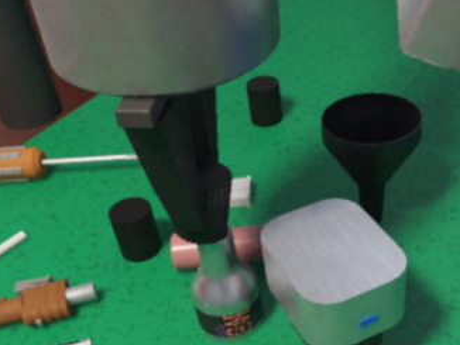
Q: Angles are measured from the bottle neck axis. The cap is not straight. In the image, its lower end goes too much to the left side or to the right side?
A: left

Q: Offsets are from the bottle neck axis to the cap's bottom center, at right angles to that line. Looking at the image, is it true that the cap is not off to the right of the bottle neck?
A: Yes

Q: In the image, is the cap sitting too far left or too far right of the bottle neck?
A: Left
